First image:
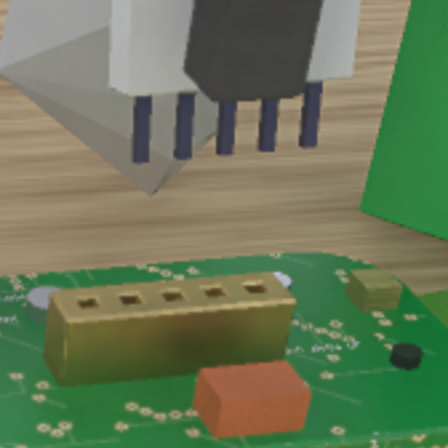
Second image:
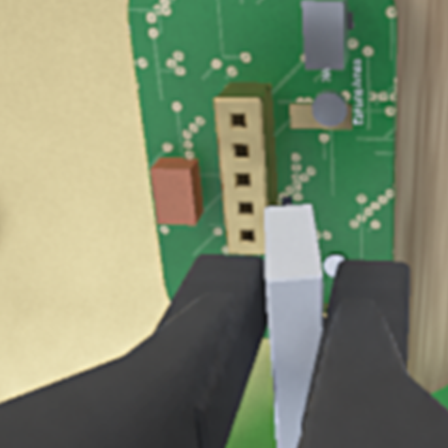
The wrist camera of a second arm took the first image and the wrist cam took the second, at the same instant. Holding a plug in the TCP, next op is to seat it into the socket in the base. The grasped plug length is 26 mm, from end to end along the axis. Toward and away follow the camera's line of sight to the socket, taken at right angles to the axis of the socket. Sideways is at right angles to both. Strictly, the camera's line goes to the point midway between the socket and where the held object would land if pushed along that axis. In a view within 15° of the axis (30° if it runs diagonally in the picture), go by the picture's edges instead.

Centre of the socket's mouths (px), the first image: (173, 294)
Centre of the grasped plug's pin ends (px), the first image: (224, 154)
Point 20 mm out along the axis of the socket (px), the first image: (202, 125)
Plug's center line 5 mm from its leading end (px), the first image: (227, 109)
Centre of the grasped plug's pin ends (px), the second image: (290, 263)
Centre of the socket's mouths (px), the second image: (243, 181)
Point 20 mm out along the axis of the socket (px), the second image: (208, 241)
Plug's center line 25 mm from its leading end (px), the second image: (298, 370)
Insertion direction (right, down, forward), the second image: [0.08, -0.40, 0.91]
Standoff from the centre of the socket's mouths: 12 mm
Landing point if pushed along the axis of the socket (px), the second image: (303, 225)
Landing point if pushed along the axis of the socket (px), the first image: (206, 251)
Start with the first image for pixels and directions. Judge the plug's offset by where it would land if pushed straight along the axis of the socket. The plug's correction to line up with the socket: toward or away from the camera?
Toward
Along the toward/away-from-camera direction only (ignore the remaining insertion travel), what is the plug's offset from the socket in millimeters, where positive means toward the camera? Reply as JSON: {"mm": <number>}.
{"mm": -12}
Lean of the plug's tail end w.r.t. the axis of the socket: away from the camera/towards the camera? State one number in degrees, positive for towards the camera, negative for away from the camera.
-11
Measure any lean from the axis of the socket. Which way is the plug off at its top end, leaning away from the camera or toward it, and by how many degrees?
Away from the camera, 11°
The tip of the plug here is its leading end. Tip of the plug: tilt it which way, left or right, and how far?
6° to the left
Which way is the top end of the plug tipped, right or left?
It's tipped left.
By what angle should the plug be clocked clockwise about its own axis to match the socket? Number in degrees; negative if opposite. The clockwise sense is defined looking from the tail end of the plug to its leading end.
0
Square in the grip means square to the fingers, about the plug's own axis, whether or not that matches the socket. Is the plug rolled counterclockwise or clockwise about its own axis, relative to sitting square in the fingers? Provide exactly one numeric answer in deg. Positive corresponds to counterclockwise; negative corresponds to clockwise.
0
